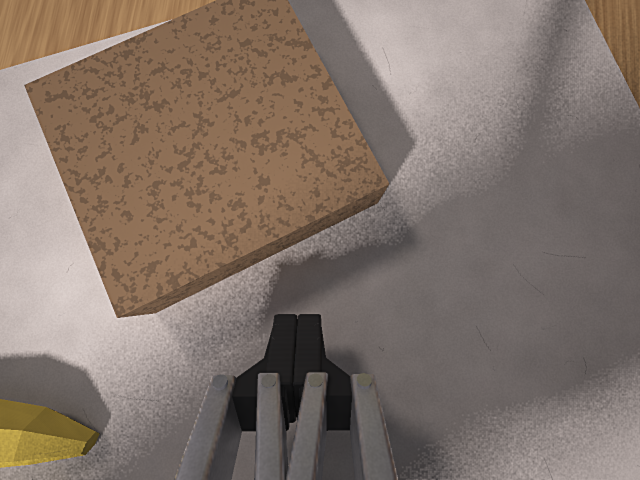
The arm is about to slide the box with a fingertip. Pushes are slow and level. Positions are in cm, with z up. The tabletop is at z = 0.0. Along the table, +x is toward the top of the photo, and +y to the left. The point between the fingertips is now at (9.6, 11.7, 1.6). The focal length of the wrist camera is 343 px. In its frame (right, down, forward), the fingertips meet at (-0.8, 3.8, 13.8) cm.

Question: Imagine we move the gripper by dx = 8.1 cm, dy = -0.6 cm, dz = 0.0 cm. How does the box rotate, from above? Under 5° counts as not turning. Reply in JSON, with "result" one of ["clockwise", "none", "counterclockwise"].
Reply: {"result": "counterclockwise"}
